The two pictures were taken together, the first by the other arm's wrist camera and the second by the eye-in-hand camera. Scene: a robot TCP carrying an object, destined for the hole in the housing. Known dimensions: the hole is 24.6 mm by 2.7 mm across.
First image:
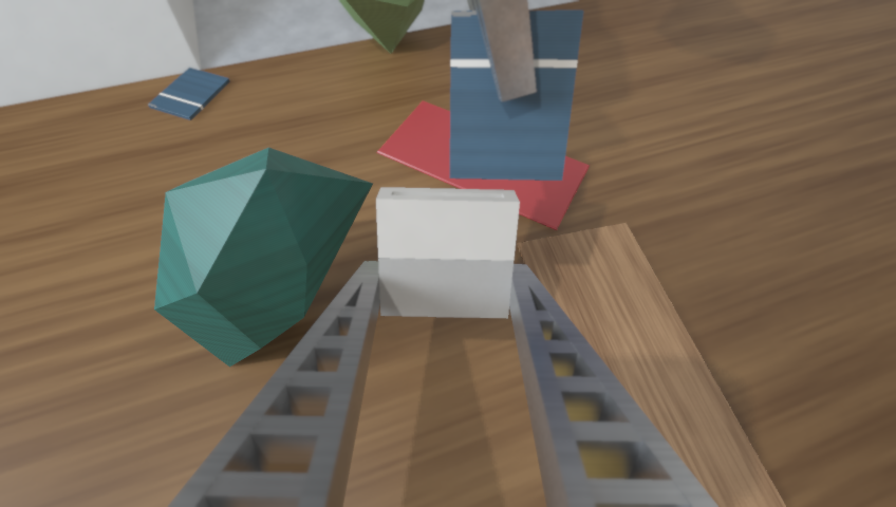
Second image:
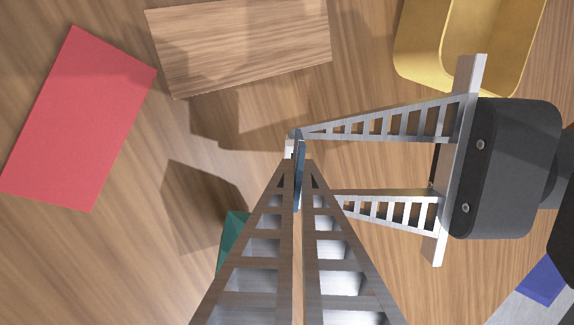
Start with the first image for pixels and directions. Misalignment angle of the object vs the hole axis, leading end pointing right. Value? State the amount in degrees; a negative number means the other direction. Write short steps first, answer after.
Leading end at (505, 178)
10 mm back along its center line: (508, 131)
If it were straight, that would be at (509, 131)
The difference has a component of 0.9 px left
At about 4.88 px/mm, that's 0.9 / 4.88 = 0.2 mm
Its rear end leans asin(0.2 / 10) = 1° that way, so its leading end points right
So: 1
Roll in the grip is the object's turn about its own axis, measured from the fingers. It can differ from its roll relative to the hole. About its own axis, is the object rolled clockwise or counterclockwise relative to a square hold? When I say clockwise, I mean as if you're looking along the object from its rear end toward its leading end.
clockwise
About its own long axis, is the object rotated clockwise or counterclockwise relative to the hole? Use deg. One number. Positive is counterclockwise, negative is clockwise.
-3
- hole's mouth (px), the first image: (447, 194)
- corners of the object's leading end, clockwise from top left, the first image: (449, 176), (560, 178), (562, 181), (449, 178)
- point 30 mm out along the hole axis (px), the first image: (452, 44)
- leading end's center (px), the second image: (295, 155)
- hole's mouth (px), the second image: (292, 178)
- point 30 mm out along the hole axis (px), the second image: (293, 205)
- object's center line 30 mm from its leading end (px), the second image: (298, 179)
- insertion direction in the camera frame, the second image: [0.03, -0.28, 0.96]
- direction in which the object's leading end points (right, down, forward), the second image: [0.00, -0.30, 0.95]
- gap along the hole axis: 3.9 mm
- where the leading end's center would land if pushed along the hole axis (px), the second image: (294, 152)
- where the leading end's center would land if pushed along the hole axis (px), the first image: (503, 196)
